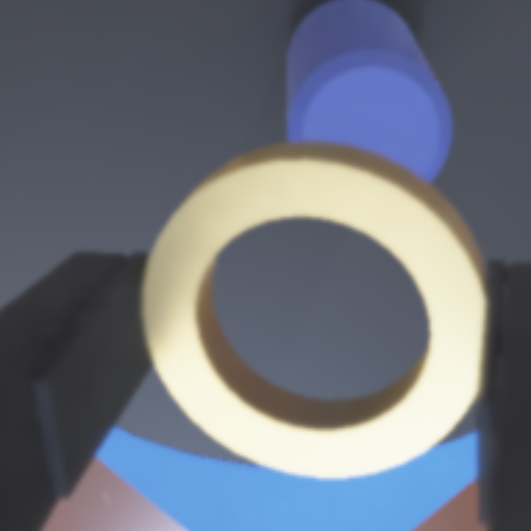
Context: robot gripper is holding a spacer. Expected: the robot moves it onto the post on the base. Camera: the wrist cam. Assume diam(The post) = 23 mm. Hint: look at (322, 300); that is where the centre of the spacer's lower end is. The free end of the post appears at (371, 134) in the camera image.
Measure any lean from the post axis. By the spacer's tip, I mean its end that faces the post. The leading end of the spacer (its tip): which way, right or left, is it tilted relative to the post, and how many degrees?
Right, 12°
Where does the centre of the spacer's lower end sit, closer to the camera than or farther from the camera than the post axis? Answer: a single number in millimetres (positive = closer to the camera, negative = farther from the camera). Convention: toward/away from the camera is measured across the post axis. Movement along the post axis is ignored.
-4.1
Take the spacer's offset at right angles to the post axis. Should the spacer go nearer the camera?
Yes
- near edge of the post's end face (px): (361, 67)
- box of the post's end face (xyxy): [302, 67, 439, 199]
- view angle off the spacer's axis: 27°
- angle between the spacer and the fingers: 0°
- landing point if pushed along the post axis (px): (312, 172)
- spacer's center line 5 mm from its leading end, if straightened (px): (324, 320)
